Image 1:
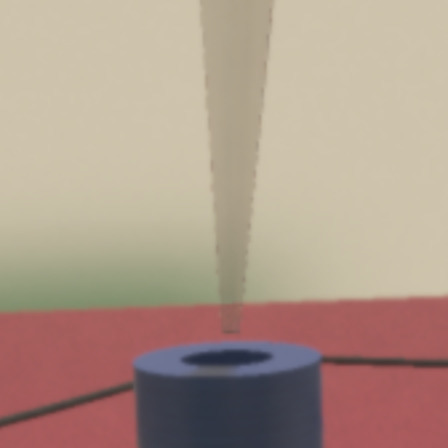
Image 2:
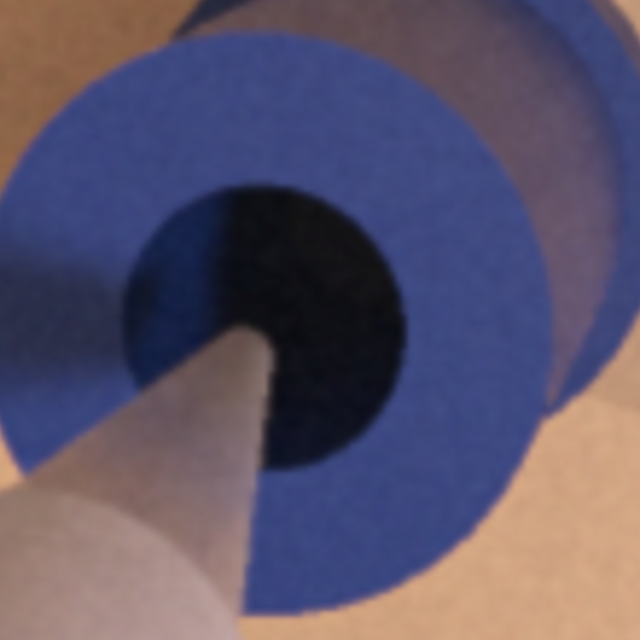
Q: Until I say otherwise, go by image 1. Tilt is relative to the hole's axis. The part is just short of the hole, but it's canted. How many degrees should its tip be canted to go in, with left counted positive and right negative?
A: -3°
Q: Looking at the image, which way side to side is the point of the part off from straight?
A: Left
